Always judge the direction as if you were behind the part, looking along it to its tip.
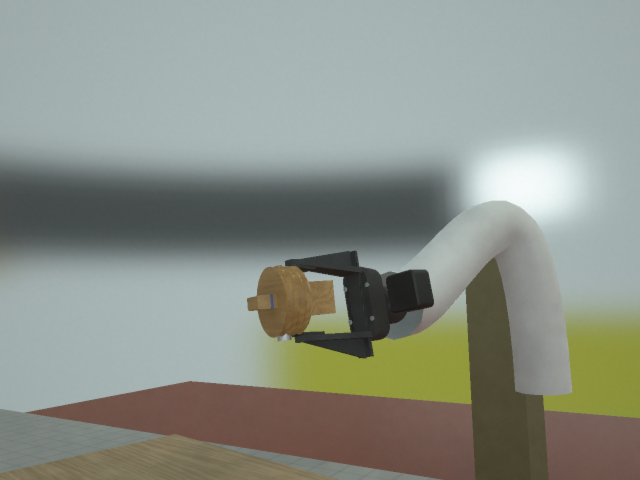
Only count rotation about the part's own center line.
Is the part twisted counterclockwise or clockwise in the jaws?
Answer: counterclockwise

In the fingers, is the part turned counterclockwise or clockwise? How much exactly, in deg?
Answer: counterclockwise, 6°
